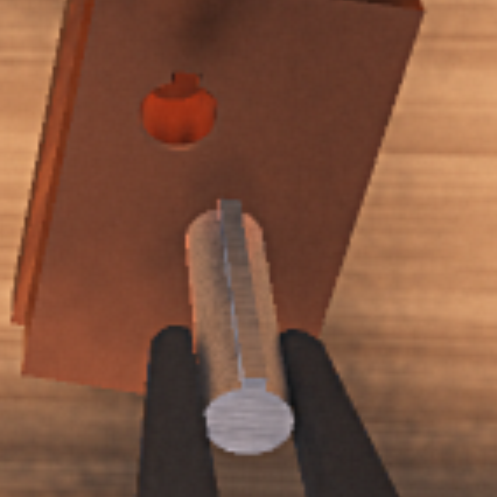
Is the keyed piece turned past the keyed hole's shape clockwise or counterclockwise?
counterclockwise

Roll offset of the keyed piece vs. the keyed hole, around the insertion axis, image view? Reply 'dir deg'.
ccw 6

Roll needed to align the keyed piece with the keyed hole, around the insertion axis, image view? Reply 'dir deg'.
cw 6

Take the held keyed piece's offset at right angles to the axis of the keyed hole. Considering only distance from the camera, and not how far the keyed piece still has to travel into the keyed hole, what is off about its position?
It is too far from the camera

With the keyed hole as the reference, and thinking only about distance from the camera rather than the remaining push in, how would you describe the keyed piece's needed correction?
Closer to the camera

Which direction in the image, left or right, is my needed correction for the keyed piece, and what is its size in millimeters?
Left, 3.1 mm

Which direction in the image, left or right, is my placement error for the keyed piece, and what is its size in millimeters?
Right, 3.1 mm

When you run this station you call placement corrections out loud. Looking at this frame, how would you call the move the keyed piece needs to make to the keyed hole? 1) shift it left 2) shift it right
1
